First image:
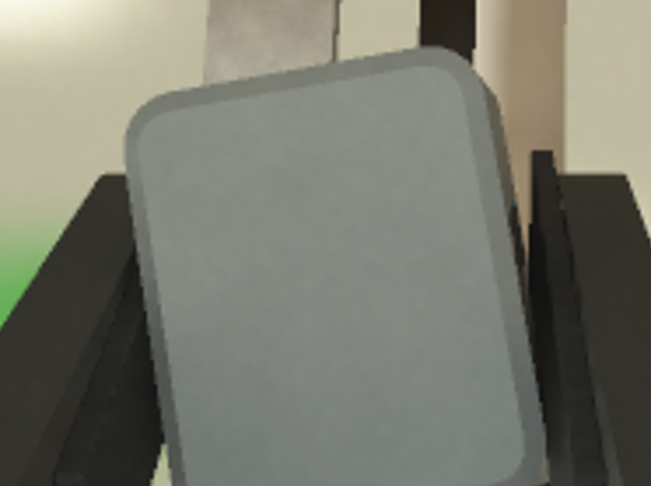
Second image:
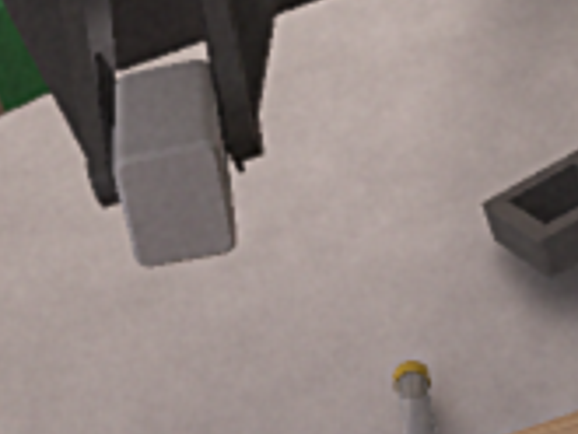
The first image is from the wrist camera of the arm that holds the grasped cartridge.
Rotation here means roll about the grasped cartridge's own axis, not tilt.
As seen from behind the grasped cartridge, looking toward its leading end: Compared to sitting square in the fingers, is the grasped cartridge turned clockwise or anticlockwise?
Anticlockwise
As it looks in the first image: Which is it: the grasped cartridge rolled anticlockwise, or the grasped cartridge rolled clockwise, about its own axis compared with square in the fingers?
Anticlockwise
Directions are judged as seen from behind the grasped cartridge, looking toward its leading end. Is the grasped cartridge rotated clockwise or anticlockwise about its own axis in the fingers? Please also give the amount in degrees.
10° anticlockwise
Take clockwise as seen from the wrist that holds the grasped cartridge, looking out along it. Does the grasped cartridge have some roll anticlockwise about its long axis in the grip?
Yes
